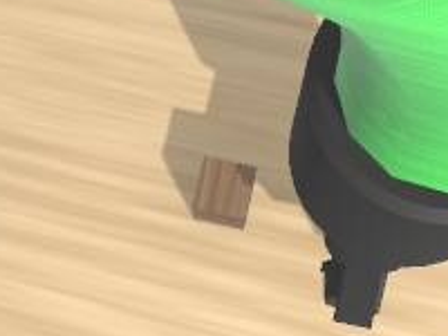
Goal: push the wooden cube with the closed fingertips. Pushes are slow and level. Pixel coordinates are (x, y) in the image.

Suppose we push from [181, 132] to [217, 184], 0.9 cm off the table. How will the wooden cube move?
It slides along with almost no turn.
